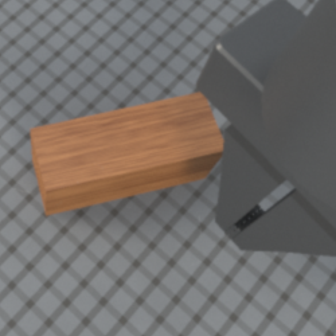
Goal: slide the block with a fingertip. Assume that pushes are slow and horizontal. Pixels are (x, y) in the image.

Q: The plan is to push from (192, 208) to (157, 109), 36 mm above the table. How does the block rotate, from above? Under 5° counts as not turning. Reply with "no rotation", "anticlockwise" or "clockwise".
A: anticlockwise
